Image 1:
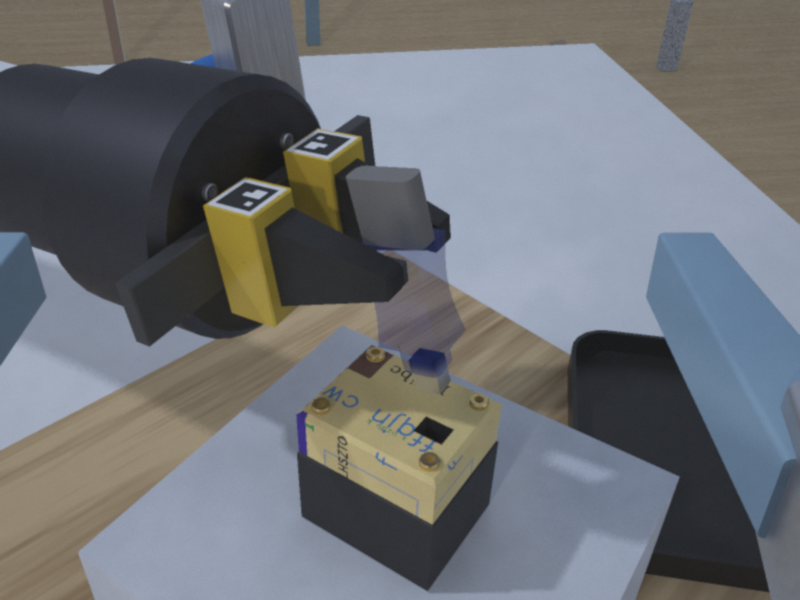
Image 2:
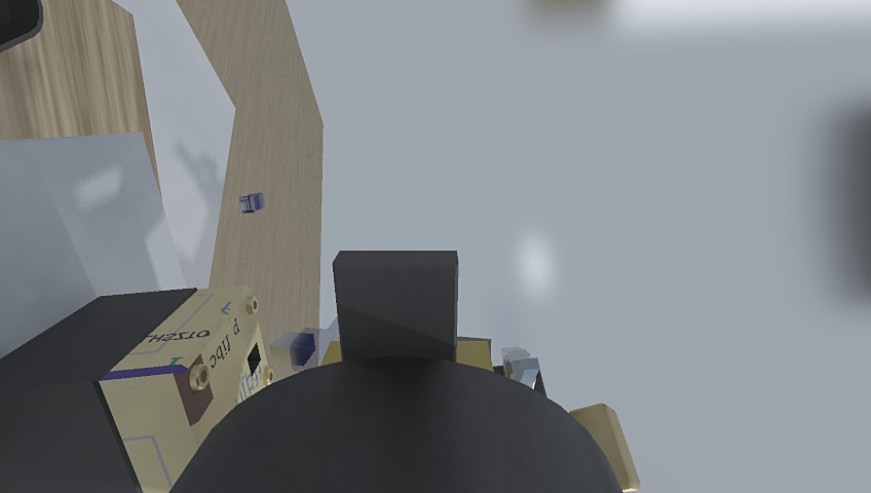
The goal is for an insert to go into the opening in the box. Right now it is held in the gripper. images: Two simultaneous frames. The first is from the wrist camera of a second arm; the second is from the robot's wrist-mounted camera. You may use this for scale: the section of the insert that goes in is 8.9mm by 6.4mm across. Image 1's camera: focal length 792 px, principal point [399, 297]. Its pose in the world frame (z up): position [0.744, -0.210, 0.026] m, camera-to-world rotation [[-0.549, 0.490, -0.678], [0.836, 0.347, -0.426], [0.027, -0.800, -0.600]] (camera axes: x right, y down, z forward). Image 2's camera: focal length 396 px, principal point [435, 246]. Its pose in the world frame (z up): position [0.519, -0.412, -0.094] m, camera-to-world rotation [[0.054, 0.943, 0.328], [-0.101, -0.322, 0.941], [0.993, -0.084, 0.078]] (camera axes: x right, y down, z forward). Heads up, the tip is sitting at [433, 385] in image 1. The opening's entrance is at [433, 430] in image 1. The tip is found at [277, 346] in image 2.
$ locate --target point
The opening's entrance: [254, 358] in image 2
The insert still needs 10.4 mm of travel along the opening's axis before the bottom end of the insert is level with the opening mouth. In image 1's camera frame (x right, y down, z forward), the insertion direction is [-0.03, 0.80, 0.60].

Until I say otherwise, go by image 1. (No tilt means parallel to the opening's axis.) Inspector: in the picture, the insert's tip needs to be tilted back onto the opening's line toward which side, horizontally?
Left
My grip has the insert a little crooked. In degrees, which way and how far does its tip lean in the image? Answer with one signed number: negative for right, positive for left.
-14.0°
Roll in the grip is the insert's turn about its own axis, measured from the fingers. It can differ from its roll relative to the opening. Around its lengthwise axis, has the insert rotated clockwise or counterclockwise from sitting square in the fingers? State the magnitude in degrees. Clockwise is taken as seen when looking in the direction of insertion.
0.0°
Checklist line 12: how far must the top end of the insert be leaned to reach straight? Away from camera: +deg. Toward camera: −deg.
-4.1°
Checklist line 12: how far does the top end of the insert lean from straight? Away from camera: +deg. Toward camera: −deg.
4.1°
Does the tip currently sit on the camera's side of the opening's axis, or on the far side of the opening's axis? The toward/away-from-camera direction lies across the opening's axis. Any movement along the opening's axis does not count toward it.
far side
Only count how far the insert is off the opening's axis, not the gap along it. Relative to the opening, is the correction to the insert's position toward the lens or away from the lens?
Toward the lens
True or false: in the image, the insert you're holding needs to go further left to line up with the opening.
False
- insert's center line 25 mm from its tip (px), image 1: [416, 317]
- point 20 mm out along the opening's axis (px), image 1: [437, 381]
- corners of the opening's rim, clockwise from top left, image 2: [256, 341], [261, 359], [251, 377], [246, 358]
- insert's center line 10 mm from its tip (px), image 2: [305, 349]
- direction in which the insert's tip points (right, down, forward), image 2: [-0.99, -0.05, 0.14]
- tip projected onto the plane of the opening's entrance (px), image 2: [245, 350]
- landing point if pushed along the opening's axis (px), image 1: [431, 410]
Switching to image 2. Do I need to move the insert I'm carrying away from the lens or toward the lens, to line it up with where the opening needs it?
I need to move it away from the lens.
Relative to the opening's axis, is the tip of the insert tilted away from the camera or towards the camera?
away
